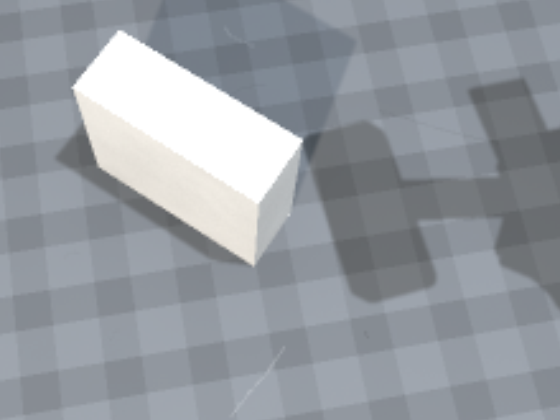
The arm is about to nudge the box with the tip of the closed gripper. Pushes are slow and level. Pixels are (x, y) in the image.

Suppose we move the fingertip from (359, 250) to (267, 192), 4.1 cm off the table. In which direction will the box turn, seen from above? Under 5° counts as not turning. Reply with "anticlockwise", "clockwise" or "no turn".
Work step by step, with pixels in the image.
In the image, it goes mostly left.
The center of mass is at (190, 154). Projected to the push's height, it's at (189, 144).
The push's line passes through the center of mass.
Pushing left, through the center of mass, slides it with almost no turn.
Answer: no turn
